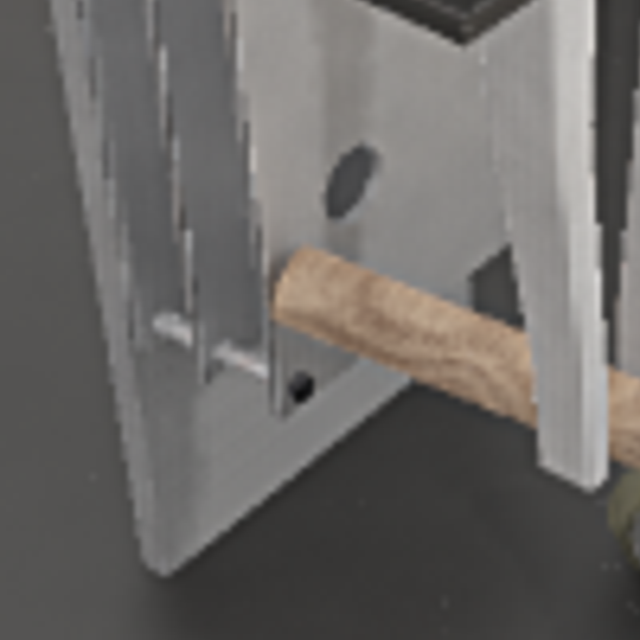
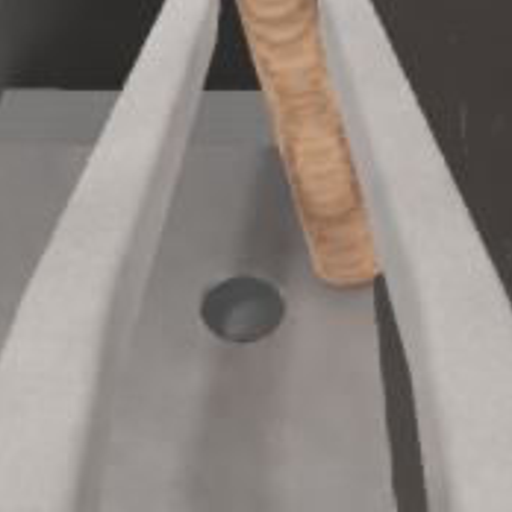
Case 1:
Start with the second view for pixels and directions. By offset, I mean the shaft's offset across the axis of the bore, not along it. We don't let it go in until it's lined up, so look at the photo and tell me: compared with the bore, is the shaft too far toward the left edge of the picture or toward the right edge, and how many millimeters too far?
Toward the right edge, 21.9 mm

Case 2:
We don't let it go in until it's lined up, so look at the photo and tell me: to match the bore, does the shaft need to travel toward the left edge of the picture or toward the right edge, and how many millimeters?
Toward the left edge, 21.9 mm

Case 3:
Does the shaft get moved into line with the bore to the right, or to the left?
left

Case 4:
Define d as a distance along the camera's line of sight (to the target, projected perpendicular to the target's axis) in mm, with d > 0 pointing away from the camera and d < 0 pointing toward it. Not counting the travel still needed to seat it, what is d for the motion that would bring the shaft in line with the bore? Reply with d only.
-10.0

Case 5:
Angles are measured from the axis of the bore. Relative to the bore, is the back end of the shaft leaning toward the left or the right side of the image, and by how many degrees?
Toward the left side, 15 degrees

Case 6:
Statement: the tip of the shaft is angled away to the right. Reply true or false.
true

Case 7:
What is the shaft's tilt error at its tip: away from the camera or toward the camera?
The tip is off by 11° toward the camera.

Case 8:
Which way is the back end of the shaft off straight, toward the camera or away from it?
Away from the camera, by 11°.

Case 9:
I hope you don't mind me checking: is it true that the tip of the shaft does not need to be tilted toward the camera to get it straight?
Yes
